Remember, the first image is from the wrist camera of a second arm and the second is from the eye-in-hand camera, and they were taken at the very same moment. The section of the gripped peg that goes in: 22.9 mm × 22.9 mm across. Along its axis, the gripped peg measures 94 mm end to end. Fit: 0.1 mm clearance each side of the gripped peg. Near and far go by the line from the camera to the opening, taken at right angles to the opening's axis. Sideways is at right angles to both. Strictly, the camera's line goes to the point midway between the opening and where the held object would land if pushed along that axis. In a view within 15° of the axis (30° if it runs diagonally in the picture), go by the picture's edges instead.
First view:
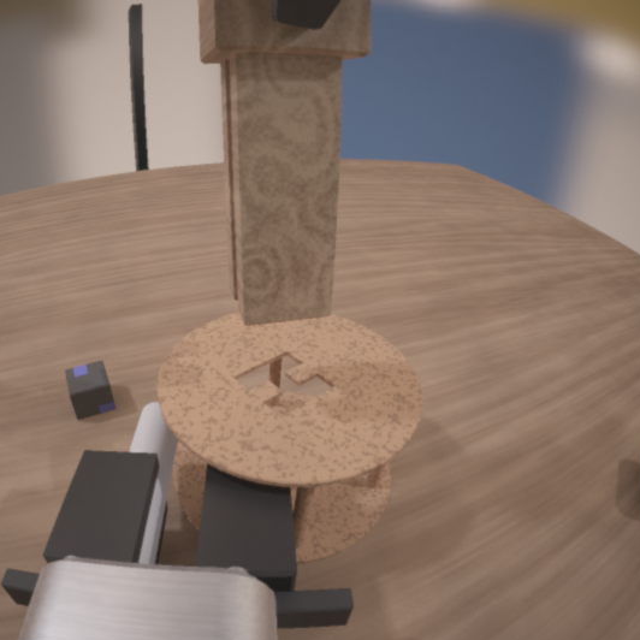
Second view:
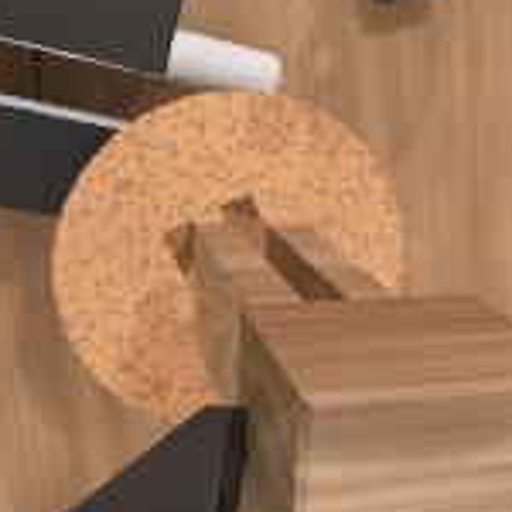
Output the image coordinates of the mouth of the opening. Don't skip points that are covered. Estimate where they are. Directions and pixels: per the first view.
(284, 381)

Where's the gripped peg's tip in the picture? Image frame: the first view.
(277, 303)

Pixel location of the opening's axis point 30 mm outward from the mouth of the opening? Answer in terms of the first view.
(290, 297)

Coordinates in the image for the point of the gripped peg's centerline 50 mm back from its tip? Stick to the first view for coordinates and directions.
(277, 117)

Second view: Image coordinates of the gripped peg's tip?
(247, 276)

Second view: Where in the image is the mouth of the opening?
(226, 254)

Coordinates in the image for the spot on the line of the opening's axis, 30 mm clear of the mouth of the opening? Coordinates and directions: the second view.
(245, 295)

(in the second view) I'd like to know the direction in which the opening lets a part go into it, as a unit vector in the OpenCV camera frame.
[-0.24, -0.22, 0.95]

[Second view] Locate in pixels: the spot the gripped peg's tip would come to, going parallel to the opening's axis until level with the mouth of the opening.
(228, 240)

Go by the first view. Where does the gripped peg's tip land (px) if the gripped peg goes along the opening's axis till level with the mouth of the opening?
(272, 381)

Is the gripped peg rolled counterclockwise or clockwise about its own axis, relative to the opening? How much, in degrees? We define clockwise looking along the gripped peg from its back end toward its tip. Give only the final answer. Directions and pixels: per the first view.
Clockwise, 26.7 degrees

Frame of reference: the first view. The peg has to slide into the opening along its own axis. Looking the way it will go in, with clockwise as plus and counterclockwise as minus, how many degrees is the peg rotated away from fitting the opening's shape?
+26.7°

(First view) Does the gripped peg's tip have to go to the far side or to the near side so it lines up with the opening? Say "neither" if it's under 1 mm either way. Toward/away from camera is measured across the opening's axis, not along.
neither

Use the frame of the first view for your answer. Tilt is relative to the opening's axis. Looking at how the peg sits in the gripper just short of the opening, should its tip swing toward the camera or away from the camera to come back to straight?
Its tip should swing 2.7° away from the camera.

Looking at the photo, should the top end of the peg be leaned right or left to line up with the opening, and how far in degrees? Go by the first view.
Right, 2.3°

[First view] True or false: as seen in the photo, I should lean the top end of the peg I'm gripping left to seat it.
False

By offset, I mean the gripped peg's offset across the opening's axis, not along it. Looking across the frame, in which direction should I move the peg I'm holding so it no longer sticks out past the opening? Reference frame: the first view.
To the right.

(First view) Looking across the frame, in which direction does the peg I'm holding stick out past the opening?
To the left.

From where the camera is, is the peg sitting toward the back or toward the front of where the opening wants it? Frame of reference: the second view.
front

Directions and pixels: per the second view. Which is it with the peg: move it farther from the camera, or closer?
Move it farther from the camera, 2.9 mm.
